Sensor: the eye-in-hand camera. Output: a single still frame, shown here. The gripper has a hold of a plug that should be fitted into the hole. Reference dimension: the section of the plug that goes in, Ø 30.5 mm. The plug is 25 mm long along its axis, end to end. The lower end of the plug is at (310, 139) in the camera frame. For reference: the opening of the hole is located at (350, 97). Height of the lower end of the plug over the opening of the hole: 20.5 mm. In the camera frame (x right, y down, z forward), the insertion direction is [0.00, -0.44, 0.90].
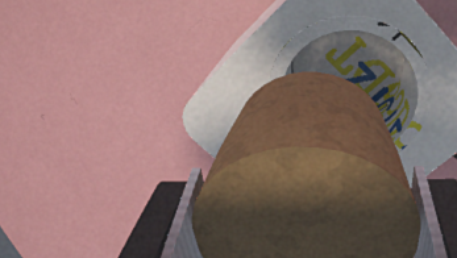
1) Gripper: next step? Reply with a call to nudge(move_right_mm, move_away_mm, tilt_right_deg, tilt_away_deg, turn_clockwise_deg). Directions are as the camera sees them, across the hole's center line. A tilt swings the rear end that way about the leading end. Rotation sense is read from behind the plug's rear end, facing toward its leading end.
nudge(7.6, -0.3, -2, -7, 0)
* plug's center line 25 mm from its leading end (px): (305, 240)
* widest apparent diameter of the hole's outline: 136 px
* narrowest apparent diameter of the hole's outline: 126 px
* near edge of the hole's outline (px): (353, 30)
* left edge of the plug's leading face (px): (236, 137)
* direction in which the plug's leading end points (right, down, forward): [-0.03, -0.54, 0.84]
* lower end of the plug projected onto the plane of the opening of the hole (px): (316, 97)
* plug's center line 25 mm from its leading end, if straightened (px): (300, 224)
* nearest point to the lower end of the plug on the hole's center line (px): (352, 139)
